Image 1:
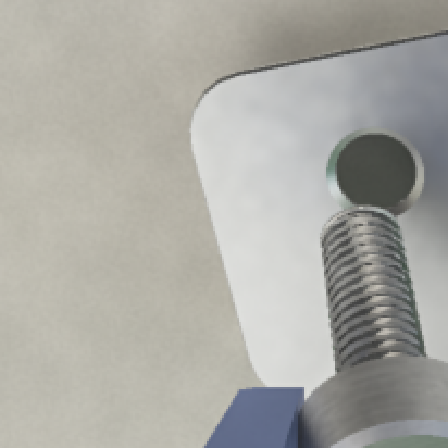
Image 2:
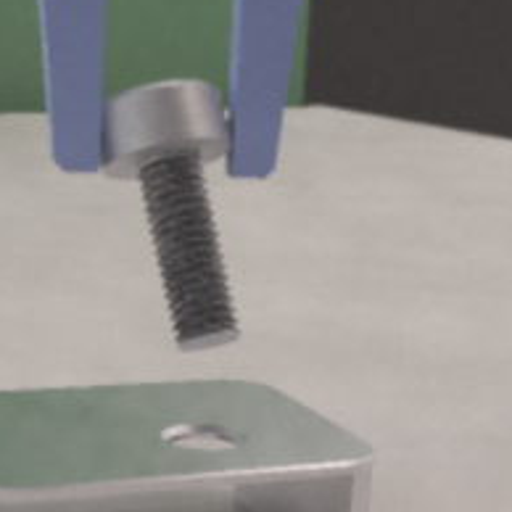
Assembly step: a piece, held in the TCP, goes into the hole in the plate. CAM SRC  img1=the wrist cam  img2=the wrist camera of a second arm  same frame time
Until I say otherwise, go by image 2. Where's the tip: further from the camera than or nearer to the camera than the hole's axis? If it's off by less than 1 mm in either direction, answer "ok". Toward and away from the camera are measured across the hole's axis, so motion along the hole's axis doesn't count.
further
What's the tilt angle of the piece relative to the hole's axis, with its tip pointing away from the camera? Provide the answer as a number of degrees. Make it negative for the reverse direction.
-22
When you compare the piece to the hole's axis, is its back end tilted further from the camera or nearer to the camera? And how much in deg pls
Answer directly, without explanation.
further, 22 deg
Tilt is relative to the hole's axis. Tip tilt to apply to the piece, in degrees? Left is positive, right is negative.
+16°
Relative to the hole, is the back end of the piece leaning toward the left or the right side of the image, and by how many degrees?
Toward the left side, 16 degrees
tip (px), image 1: [360, 233]
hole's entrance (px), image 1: [375, 174]
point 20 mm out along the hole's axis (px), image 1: [360, 225]
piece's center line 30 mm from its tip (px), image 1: [393, 439]
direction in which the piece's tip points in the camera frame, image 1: [-0.20, -0.62, 0.76]
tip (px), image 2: [209, 343]
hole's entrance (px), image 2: [205, 436]
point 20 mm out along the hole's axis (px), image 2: [211, 300]
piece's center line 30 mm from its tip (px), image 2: [163, 141]
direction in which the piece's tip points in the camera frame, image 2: [0.22, 0.97, -0.02]
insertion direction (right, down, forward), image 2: [-0.07, 0.94, 0.33]
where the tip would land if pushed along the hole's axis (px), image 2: [205, 429]
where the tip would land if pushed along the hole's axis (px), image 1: [369, 200]
